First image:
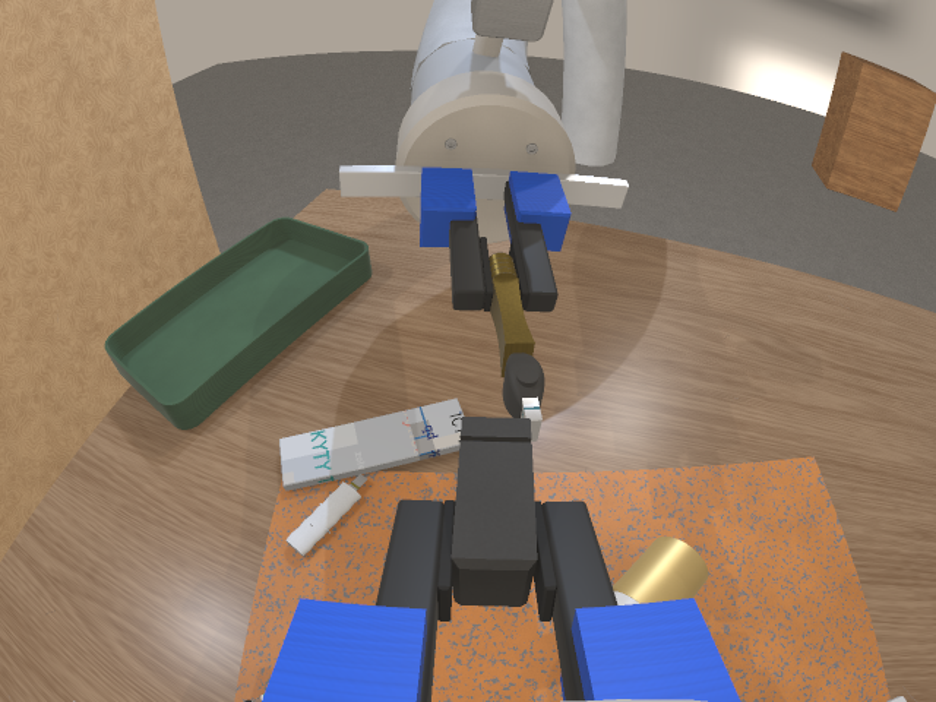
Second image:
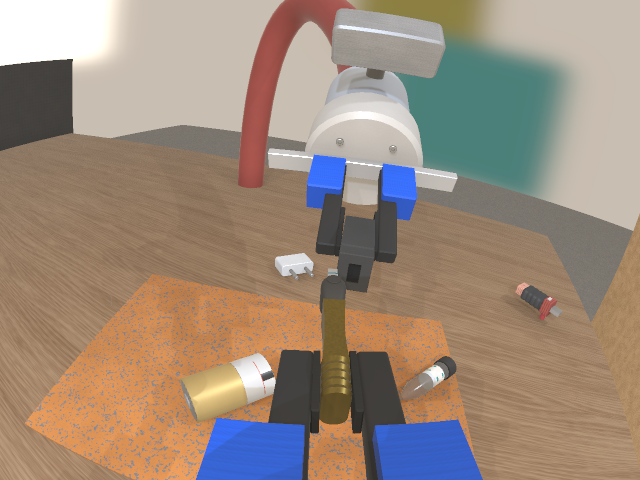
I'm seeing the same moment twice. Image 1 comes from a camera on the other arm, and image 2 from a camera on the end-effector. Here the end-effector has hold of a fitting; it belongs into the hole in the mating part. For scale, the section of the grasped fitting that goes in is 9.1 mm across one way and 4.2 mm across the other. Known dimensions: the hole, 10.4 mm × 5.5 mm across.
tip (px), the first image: [532, 431]
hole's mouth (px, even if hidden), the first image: [494, 445]
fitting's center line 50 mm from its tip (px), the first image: [507, 311]
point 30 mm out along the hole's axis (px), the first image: [495, 368]
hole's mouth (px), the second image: [353, 273]
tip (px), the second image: [332, 276]
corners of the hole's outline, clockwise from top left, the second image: [349, 263], [361, 265], [357, 283], [346, 281]
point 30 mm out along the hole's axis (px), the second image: [348, 316]
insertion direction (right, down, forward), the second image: [0.14, -0.50, 0.85]
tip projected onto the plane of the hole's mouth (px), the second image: [333, 270]
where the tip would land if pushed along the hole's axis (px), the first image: [532, 446]
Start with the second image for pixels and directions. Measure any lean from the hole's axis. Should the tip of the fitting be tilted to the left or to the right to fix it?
The tip should be tilted to the right.
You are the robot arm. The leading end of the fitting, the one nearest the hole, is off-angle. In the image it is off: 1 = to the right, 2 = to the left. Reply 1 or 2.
2
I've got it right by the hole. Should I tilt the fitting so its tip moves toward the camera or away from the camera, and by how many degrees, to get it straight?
Tip toward the camera, 5°
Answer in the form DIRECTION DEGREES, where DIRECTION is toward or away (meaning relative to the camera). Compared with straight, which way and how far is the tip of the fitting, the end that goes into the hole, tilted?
away 5
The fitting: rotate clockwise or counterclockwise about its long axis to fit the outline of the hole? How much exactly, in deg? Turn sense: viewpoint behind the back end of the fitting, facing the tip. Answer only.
clockwise, 2 degrees
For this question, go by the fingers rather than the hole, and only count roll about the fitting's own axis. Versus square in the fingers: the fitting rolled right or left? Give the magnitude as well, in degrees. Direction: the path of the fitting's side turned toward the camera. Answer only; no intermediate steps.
right, 2 degrees
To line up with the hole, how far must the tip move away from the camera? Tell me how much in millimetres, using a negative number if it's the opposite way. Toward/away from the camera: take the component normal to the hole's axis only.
0.1
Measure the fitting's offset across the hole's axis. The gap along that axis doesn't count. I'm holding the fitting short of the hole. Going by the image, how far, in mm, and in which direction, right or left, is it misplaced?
9.7 mm, left
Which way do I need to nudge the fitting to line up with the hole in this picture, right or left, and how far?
Right, 9.7 mm
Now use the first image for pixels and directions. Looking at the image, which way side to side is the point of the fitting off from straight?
Right
